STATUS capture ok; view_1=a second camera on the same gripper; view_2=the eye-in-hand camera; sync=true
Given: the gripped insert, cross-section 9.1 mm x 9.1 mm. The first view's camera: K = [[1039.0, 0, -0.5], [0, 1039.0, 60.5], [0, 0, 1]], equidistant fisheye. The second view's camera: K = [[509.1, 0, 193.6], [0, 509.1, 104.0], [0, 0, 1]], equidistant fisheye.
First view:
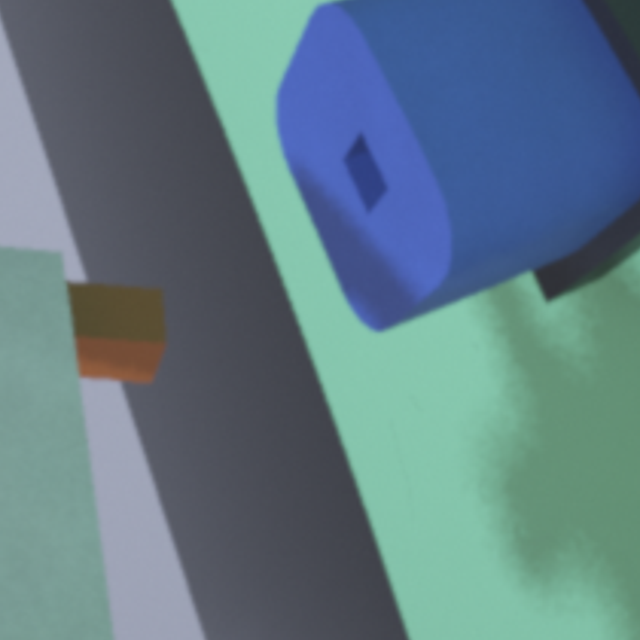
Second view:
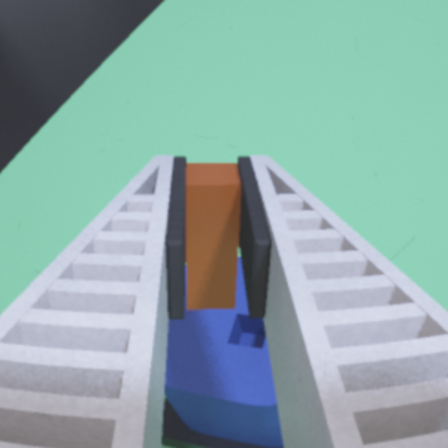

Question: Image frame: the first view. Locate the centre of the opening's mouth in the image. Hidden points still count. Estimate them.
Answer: (364, 173)
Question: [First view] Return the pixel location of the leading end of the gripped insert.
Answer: (157, 336)
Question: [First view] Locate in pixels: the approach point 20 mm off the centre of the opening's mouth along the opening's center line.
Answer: (244, 213)
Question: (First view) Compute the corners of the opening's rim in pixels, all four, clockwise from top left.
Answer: (361, 131), (388, 188), (368, 214), (342, 159)
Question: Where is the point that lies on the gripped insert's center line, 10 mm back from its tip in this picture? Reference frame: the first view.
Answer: (83, 330)
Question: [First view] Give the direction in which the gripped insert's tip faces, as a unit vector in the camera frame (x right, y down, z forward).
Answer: [0.99, 0.11, 0.03]
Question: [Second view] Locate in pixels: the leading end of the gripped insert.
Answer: (210, 294)
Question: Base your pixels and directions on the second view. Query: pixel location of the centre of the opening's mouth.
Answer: (249, 330)
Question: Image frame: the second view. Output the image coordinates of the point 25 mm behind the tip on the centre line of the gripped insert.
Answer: (212, 179)
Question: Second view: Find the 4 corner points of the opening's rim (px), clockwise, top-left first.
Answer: (236, 313), (271, 318), (262, 348), (227, 343)
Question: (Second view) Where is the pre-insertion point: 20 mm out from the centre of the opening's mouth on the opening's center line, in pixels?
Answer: (238, 290)
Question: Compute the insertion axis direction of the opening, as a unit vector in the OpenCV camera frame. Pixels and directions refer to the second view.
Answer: [0.21, 0.81, 0.55]
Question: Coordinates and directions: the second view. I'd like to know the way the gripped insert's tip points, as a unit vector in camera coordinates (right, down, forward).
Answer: [0.00, 0.96, 0.29]
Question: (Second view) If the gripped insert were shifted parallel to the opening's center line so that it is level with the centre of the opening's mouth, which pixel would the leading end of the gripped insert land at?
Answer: (238, 374)
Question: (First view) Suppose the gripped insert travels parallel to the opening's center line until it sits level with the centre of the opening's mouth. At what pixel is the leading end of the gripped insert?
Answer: (402, 251)
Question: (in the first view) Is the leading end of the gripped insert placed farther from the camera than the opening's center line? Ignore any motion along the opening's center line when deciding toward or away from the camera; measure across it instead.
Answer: No
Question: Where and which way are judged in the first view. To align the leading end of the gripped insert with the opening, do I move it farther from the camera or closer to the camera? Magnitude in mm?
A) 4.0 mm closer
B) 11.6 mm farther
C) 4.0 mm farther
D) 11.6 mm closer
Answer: C
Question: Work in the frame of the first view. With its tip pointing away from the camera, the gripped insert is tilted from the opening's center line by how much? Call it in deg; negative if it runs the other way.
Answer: 0
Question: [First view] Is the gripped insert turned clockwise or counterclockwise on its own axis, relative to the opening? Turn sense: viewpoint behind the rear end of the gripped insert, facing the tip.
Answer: Counterclockwise
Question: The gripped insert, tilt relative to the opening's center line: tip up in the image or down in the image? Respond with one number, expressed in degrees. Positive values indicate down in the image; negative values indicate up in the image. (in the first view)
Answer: 21
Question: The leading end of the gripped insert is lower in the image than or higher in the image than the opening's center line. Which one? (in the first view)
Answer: Lower
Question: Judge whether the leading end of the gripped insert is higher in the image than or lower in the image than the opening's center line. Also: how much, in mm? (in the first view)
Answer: Lower, 12.6 mm
